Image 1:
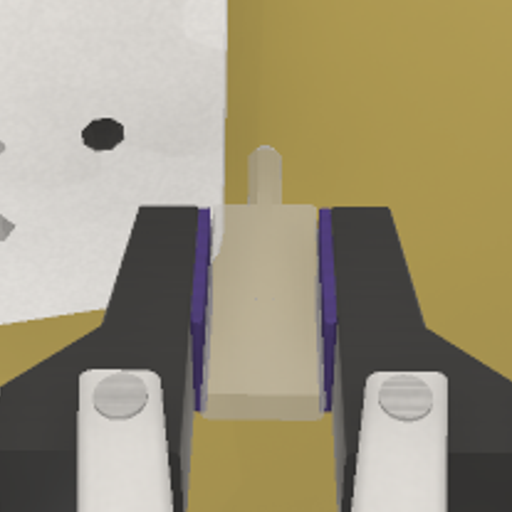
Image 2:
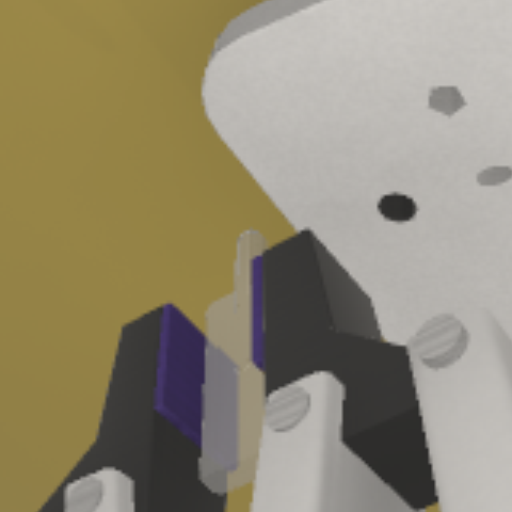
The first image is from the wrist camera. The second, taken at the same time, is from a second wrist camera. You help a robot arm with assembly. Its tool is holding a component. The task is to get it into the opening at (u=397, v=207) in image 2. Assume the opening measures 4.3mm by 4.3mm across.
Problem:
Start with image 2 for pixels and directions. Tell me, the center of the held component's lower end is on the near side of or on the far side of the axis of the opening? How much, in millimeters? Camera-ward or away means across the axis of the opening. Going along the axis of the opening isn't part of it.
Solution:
Far side, 9.0 mm

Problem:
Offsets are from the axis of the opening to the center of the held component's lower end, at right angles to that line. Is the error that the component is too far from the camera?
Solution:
Yes

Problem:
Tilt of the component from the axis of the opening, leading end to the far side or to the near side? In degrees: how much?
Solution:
Far side, 8°

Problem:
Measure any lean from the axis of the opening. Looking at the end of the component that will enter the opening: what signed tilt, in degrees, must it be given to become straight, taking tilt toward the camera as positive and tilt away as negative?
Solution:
8°

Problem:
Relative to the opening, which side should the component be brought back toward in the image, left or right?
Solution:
Right

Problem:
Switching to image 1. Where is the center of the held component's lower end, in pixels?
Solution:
(265, 153)

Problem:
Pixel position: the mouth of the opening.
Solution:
(103, 134)

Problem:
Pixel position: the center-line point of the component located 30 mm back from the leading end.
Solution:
(263, 350)

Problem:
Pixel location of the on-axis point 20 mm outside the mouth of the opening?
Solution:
(128, 260)

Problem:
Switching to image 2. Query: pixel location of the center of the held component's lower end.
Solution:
(252, 236)

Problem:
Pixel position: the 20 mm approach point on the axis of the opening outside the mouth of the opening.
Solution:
(375, 334)

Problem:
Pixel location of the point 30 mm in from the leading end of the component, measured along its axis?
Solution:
(251, 418)

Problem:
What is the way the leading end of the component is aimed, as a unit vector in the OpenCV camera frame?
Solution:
[0.00, -0.59, 0.81]

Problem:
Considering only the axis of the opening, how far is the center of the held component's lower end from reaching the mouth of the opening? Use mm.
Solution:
1.9 mm

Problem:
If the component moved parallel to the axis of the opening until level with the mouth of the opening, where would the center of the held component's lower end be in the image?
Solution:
(255, 226)

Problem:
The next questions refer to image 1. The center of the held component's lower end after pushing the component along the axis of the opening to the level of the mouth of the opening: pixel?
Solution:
(261, 143)
